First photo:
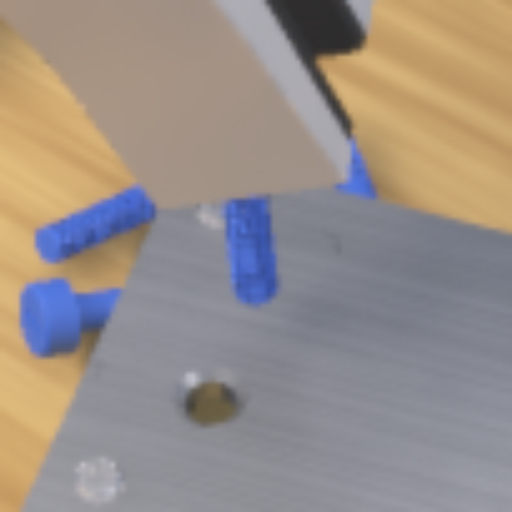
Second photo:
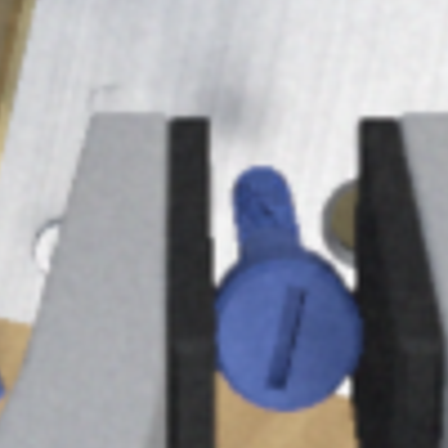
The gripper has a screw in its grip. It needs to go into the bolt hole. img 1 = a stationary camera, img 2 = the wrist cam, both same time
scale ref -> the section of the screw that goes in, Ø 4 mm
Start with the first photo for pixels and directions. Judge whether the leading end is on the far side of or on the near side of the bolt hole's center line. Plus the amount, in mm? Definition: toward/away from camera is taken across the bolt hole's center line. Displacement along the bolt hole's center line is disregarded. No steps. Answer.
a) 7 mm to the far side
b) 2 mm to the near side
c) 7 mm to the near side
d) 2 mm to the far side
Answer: a
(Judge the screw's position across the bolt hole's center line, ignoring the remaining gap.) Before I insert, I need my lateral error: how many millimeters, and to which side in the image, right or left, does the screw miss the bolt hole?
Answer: 5 mm, right
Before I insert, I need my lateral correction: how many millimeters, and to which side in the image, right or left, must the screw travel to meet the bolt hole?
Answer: 5 mm, left
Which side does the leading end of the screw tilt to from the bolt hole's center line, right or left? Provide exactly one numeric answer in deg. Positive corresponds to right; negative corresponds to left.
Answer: +2
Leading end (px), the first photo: (256, 288)
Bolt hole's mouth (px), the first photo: (210, 397)
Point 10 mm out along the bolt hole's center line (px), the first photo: (204, 330)
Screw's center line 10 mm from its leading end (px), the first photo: (247, 219)
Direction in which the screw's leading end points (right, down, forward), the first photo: [0.15, 0.62, 0.77]
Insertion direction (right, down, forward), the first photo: [0.12, 0.62, 0.77]
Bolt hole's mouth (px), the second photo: (367, 224)
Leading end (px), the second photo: (260, 193)
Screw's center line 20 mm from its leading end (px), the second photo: (275, 277)
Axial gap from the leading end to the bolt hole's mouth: 6 mm
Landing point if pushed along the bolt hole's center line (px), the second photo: (257, 174)
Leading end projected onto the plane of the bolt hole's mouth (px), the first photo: (259, 332)
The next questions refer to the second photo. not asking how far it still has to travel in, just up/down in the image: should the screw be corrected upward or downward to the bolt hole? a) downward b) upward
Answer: a
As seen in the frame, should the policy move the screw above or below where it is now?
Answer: Below
